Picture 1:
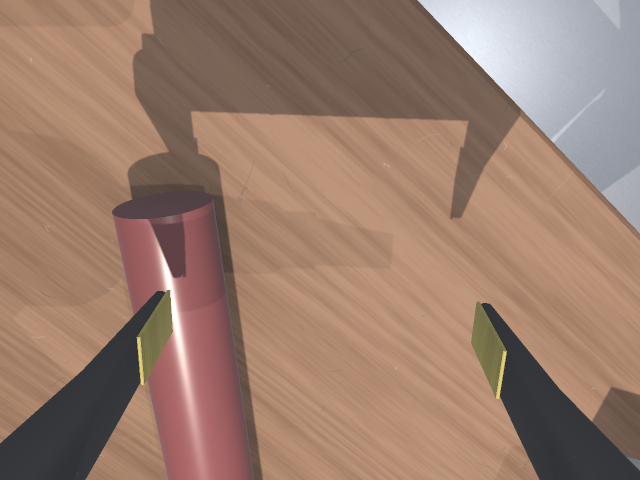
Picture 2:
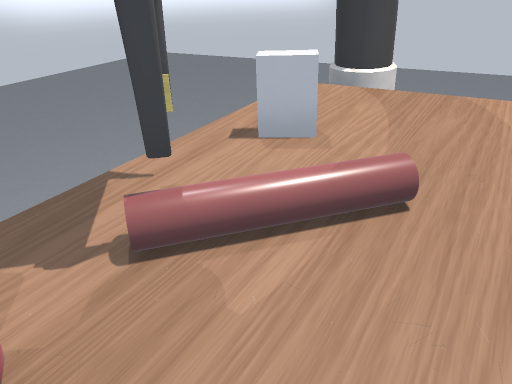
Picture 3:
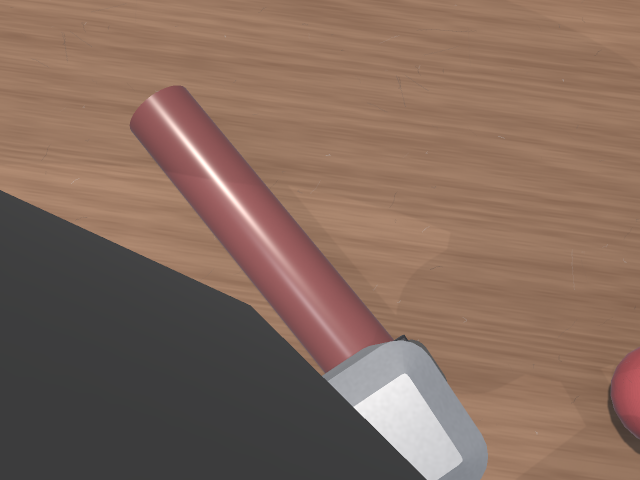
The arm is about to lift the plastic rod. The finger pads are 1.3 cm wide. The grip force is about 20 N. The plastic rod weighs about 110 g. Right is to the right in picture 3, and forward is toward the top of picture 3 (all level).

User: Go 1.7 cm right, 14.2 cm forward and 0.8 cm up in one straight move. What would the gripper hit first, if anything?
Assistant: Nothing
